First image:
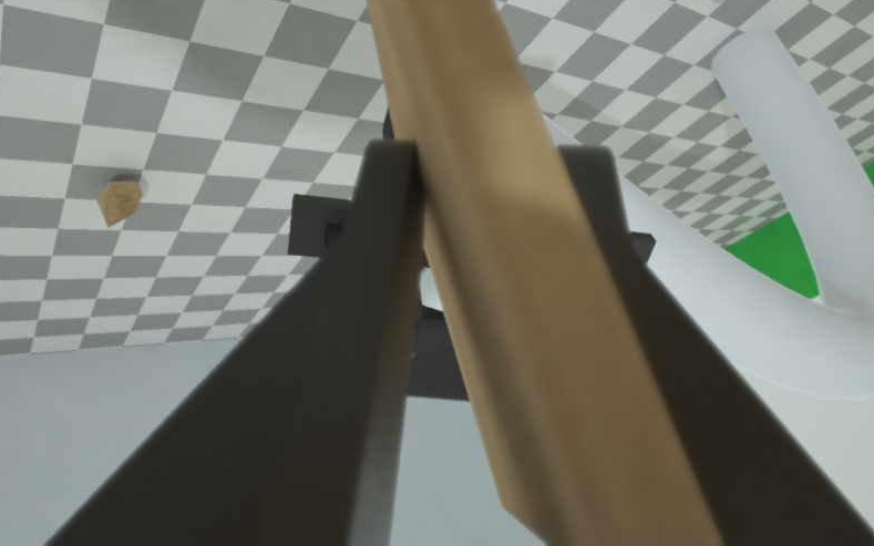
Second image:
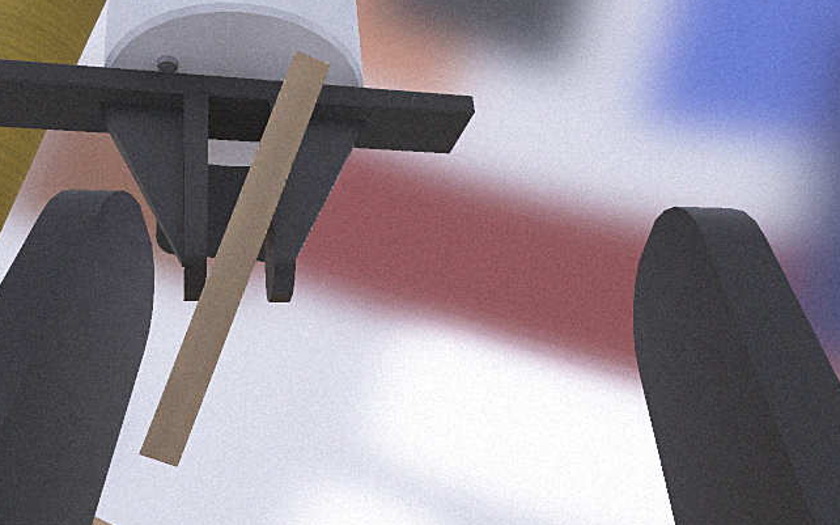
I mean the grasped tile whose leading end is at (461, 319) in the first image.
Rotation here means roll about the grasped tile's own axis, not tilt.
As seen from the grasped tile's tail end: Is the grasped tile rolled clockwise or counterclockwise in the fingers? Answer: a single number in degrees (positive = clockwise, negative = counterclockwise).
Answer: -20
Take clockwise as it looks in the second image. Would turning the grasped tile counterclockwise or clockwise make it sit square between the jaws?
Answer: Counterclockwise
